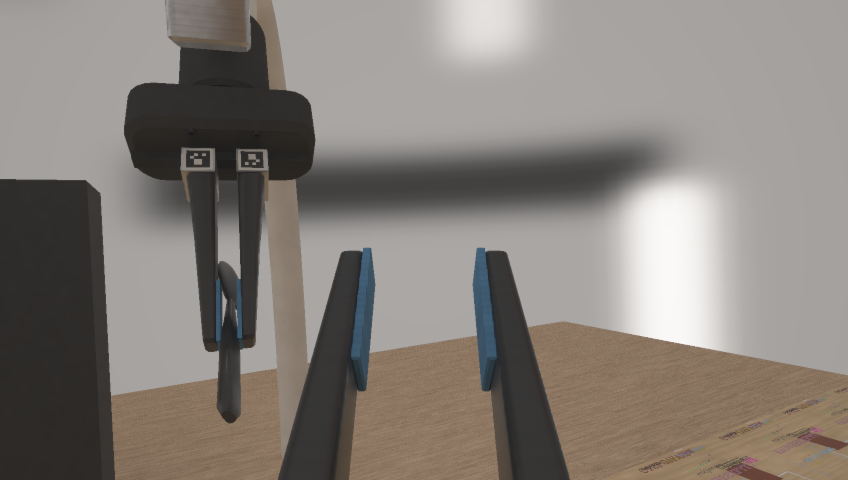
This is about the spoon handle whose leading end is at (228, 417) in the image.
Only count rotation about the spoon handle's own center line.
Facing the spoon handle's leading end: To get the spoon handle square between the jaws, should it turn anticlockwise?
no
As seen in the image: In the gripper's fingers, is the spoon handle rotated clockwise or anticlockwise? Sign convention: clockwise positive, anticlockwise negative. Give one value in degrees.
-27
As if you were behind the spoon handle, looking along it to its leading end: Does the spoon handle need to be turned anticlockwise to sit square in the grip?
yes
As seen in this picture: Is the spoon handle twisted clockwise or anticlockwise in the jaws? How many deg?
anticlockwise, 27°
